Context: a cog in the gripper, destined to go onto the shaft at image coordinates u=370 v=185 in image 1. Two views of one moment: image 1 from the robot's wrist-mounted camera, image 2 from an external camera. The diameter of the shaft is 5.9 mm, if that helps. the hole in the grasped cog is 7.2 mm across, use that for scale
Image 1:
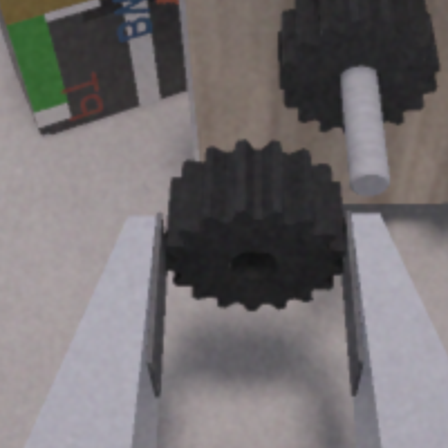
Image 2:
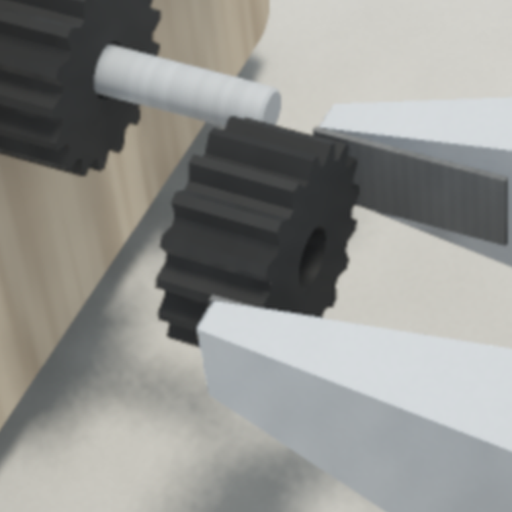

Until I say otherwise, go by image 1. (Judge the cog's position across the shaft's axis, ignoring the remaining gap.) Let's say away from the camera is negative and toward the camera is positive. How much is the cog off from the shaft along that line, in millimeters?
-1 mm
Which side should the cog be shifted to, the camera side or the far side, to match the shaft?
The camera side, 1 mm.
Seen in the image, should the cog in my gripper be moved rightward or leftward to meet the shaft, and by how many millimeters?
Rightward, 17 mm
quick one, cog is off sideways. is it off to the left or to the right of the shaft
to the left
